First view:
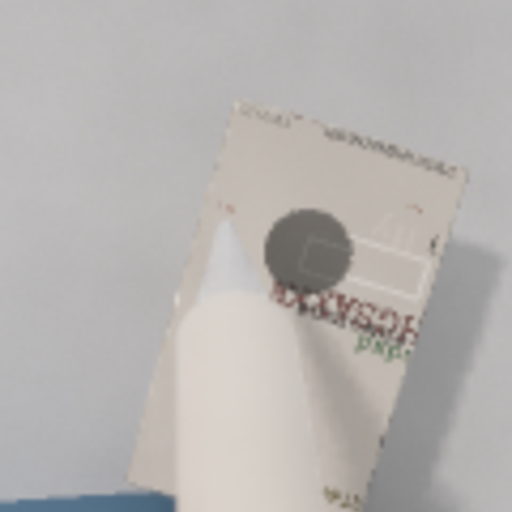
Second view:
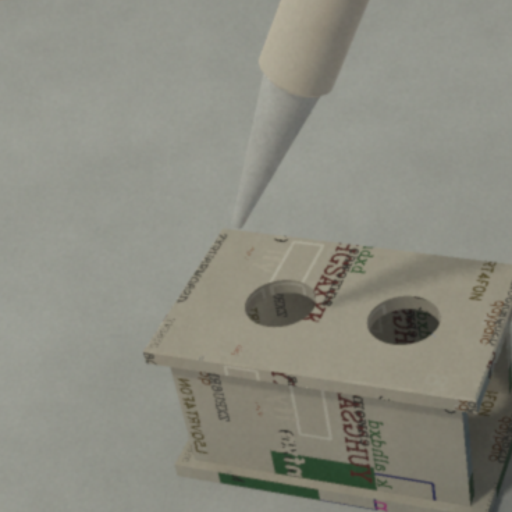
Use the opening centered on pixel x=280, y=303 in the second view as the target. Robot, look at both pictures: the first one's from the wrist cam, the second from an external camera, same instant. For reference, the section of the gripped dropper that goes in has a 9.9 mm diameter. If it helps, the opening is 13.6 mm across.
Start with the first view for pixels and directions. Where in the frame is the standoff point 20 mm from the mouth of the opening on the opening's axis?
x=318, y=247

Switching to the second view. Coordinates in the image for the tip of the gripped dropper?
x=237, y=224

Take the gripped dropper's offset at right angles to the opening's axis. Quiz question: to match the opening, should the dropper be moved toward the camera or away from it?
Away from it

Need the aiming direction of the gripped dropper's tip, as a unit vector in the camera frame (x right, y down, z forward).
[-0.38, 0.75, 0.54]

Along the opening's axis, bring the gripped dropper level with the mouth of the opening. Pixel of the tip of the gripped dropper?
x=262, y=348

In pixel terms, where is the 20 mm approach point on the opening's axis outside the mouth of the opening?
x=264, y=218

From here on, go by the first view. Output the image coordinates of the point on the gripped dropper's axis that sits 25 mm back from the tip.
x=233, y=315

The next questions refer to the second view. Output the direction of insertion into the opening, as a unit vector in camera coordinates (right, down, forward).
[0.06, 0.78, 0.62]

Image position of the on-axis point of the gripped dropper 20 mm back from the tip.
x=274, y=130

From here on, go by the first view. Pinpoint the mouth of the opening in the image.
x=308, y=252

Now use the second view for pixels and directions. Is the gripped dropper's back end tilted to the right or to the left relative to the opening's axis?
right

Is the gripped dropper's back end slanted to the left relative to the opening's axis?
no

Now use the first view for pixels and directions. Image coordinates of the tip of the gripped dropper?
x=226, y=227

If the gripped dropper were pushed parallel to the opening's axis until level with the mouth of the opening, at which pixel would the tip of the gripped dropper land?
x=227, y=237
